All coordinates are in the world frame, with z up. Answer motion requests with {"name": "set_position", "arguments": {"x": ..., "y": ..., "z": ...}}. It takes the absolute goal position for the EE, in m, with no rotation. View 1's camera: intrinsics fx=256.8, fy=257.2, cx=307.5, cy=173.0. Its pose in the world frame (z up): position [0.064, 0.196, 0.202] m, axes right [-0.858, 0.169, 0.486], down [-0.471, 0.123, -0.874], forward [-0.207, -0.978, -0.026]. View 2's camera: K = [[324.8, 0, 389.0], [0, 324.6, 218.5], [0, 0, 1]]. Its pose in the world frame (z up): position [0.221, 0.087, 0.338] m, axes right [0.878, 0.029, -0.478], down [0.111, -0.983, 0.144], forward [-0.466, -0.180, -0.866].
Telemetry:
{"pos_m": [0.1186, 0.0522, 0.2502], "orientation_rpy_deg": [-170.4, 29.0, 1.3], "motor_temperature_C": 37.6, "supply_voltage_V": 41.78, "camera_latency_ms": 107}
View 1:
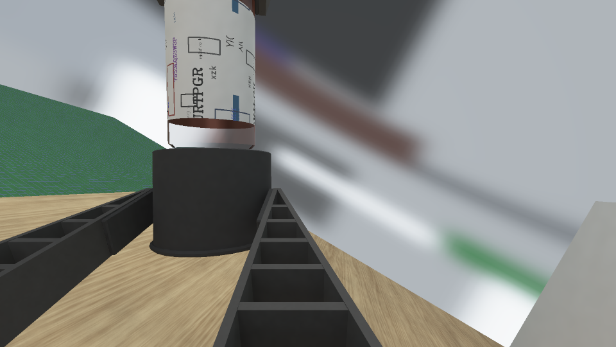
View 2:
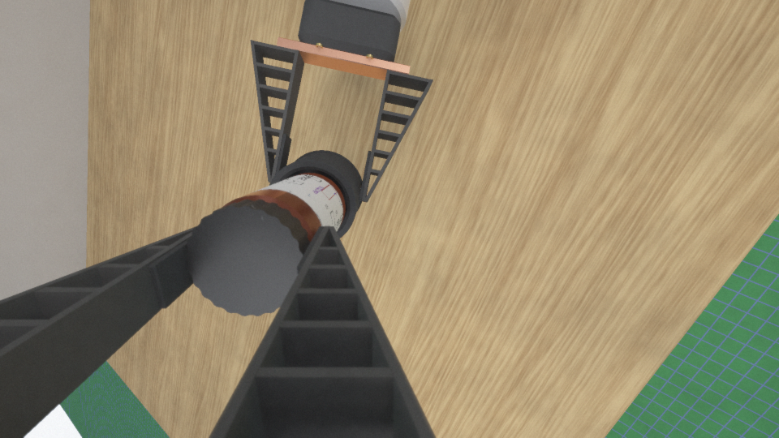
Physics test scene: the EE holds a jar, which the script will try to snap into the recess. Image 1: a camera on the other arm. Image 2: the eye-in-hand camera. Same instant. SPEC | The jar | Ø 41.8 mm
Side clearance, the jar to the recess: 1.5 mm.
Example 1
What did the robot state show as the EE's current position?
[0.1186, 0.0522, 0.2502]

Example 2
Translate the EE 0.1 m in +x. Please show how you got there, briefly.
Now at [0.1186, 0.0522, 0.2502]
Move by [0.1000, 0.0000, 0.0000]
x: 0.1186 + 0.1000 = 0.2186
y: 0.0522 + 0.0000 = 0.0522
z: 0.2502 + 0.0000 = 0.2502
Answer: {"name": "set_position", "arguments": {"x": 0.2186, "y": 0.0522, "z": 0.2502}}
